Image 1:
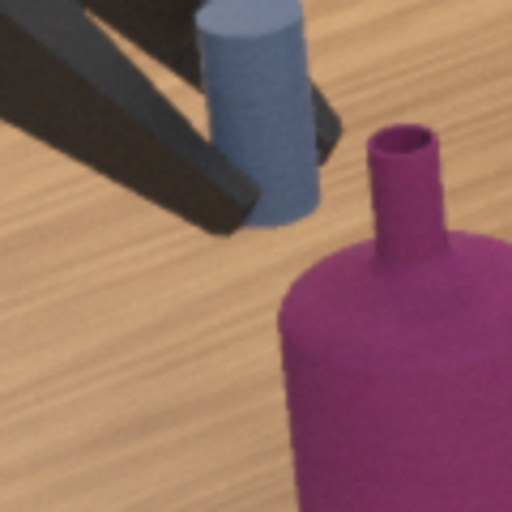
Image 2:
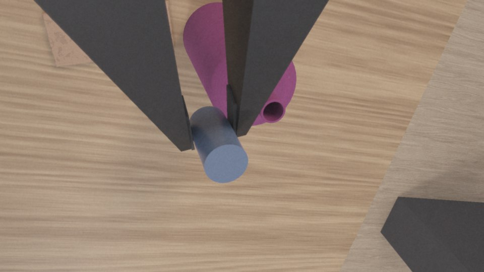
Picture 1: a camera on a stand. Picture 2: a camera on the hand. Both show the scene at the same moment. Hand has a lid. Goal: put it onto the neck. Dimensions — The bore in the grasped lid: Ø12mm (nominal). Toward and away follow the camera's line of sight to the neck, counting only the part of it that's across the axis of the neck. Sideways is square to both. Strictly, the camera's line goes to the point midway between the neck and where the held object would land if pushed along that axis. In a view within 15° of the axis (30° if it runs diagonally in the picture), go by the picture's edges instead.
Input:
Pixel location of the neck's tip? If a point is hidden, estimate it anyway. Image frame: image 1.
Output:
[401, 139]
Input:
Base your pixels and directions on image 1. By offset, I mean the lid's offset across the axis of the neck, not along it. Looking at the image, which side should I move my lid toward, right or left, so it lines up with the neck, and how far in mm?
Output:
Right, 21.1 mm
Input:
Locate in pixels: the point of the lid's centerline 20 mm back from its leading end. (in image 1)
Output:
[257, 84]
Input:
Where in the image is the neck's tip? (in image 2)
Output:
[273, 111]
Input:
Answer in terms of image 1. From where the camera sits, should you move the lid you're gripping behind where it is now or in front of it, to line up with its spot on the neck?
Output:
Behind
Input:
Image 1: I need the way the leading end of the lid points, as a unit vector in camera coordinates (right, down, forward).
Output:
[0.07, 0.93, 0.36]
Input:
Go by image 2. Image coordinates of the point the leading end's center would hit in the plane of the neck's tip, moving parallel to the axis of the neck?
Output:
[206, 120]
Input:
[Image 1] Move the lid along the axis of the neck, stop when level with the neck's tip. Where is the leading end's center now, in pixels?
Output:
[270, 218]
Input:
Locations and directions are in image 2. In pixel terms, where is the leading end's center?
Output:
[207, 123]
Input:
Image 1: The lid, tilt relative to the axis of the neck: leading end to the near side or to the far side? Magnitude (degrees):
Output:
1 degree to the near side
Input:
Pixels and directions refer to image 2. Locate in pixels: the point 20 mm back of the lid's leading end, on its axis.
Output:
[218, 147]
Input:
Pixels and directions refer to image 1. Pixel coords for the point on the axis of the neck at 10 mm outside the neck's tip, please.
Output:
[396, 82]
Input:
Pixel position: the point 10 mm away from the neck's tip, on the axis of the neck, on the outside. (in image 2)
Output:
[281, 122]
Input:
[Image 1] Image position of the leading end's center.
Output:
[269, 204]
